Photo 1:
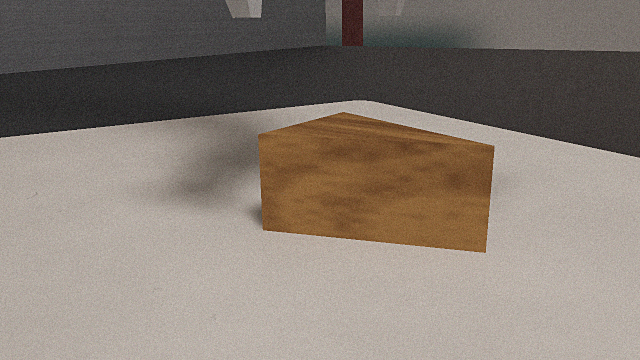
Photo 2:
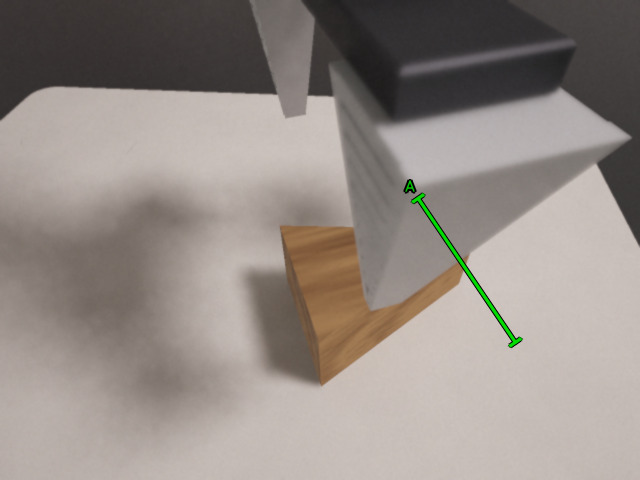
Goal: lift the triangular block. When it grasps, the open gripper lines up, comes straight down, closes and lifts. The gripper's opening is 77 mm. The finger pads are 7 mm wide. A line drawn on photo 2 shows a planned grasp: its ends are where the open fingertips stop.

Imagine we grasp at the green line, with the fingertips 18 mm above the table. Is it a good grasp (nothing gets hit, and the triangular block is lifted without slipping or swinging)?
Yes
